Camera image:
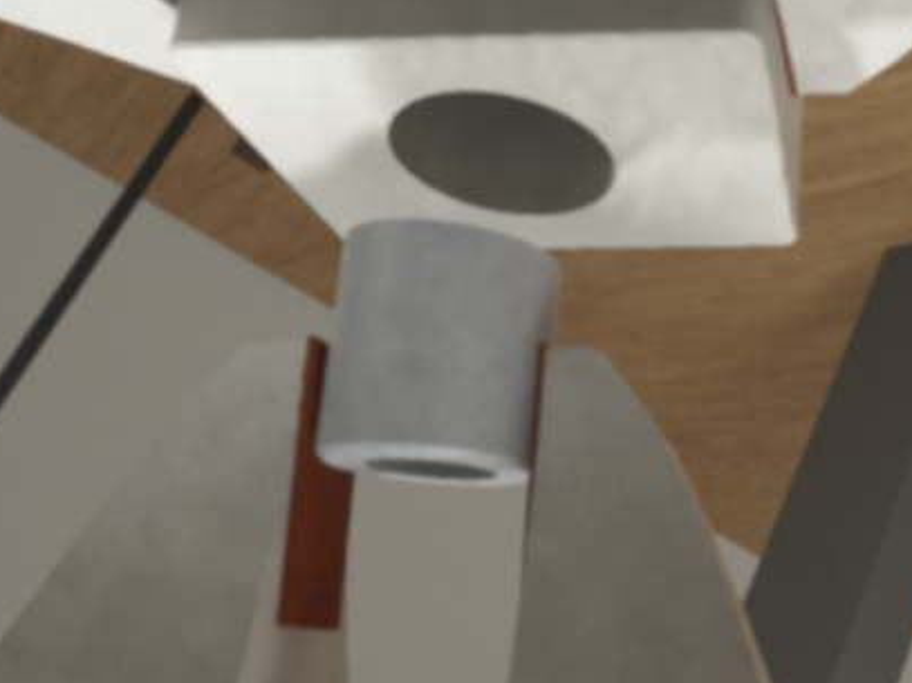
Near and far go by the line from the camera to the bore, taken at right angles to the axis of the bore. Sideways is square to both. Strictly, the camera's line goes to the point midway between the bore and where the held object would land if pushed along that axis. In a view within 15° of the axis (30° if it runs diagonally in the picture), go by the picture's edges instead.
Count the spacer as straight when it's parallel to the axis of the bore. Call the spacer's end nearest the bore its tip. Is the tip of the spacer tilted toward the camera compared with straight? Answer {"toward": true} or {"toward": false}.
{"toward": true}
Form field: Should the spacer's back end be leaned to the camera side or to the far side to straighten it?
The back end should be leaned 8° to the camera side.
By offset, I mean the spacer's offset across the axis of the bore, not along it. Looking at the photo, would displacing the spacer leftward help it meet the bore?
No
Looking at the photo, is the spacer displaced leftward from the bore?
Yes
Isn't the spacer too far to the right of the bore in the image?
No
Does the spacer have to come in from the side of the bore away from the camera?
Yes
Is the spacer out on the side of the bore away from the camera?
Yes
